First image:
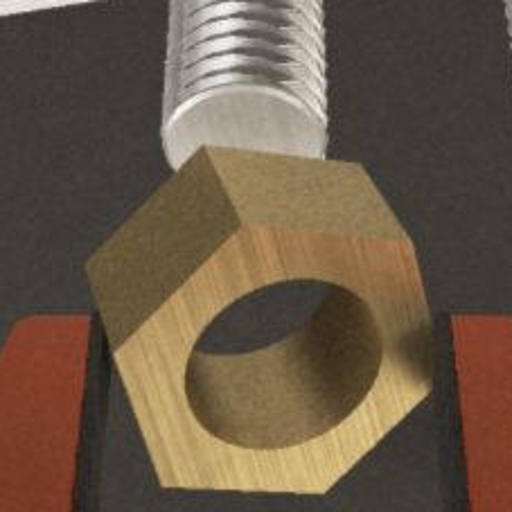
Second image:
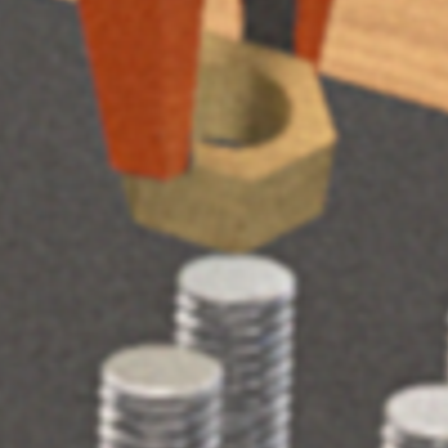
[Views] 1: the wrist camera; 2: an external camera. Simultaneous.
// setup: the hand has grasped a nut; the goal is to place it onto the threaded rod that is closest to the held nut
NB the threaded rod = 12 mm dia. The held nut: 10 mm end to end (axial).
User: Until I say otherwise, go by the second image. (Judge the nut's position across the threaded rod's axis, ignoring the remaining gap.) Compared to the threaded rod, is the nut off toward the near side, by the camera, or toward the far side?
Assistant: Toward the far side, 1 mm.

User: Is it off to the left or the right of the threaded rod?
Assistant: left

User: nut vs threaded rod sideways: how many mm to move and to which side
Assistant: 2 mm, right

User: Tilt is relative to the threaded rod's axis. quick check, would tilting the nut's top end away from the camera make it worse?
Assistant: no

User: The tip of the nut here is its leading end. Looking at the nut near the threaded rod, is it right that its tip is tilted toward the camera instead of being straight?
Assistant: No

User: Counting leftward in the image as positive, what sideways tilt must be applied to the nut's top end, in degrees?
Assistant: 5.8°

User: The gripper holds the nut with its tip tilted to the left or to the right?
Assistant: The tip is tilted to the left.

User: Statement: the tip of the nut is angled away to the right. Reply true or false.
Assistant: false
